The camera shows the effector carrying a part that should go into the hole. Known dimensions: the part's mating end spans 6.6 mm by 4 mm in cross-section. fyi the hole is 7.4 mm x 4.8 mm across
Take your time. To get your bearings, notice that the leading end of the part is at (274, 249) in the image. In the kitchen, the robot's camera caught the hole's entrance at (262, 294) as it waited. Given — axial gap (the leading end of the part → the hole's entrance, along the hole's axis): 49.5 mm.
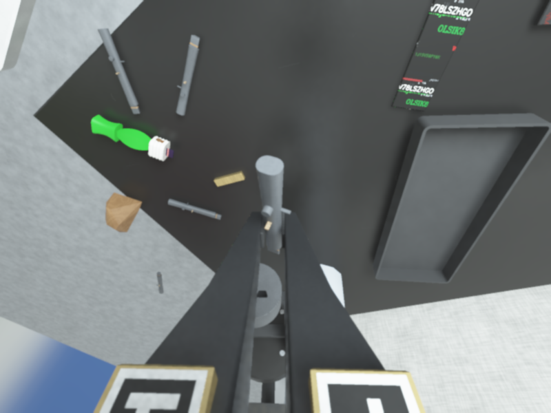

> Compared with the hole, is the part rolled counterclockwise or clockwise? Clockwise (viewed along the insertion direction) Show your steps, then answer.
Across its tip, its midline runs from (268, 246) to (280, 251)
Matched to the hole, that would run from (268, 248) to (280, 249)
So it's rolled about 21° clockwise
Answer: clockwise

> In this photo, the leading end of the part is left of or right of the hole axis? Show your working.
Tip at (274, 249), hole at (262, 294)
Gap along the axis ≈ 49.5 mm
Pushed straight in, it lands at (275, 287)
Its miss has a component of 13.2 px right
Scale that way ≈ 1.5 px/mm
Offset = 13.2 / 1.5 = 8.8 mm
Answer: right

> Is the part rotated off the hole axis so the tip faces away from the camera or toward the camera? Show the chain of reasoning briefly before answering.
Tip at (274, 249)
50 mm back along its center line: (271, 198)
If it were straight, that would be at (273, 178)
The difference has a component of 17.8 px toward the camera
At about 1.98 px/mm, that's 17.8 / 1.98 = 9.0 mm
Its rear end leans asin(9.0 / 50) = 10° that way, so its tip points away from the camera
Answer: away

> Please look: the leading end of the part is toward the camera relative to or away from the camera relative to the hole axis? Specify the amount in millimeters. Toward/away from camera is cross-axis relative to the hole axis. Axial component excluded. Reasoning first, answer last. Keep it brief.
Tip at (274, 249), hole at (262, 294)
Gap along the axis ≈ 49.5 mm
Pushed straight in, it lands at (275, 287)
Its miss has a component of 5.6 px away from the camera
Scale that way ≈ 1.46 px/mm
Offset = 5.6 / 1.46 = 3.8 mm
Answer: 3.8 mm away

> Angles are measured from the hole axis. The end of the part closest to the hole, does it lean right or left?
It leans right.

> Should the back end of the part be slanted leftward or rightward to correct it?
It should be slanted rightward.
